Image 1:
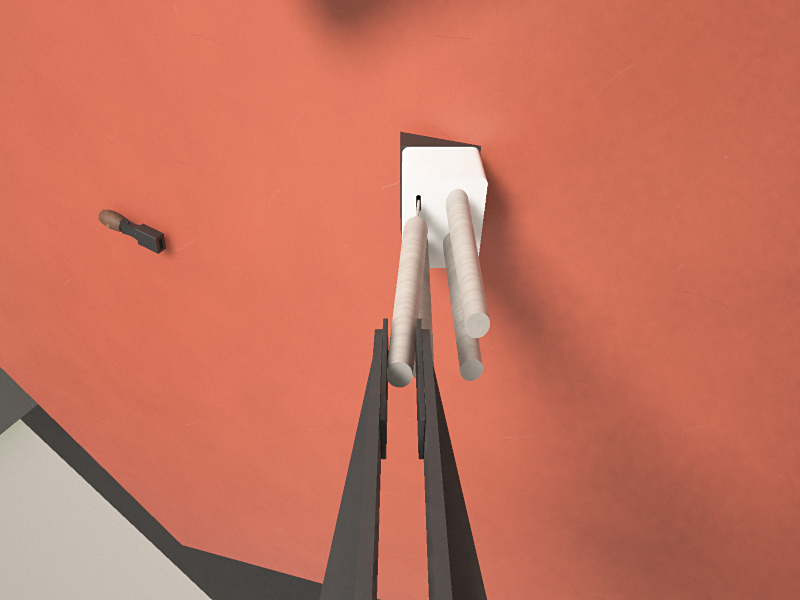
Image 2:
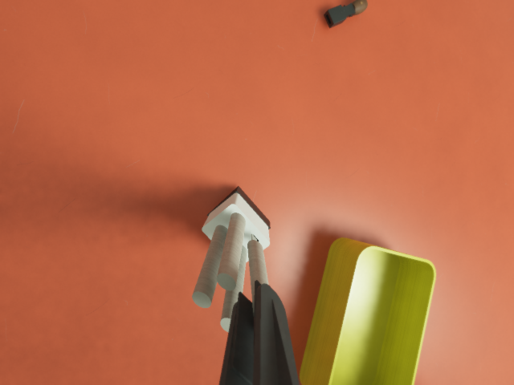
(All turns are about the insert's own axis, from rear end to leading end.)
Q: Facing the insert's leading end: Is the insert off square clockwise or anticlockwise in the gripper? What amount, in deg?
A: 3 deg anticlockwise
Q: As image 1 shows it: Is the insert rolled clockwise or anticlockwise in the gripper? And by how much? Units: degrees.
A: 3 deg clockwise
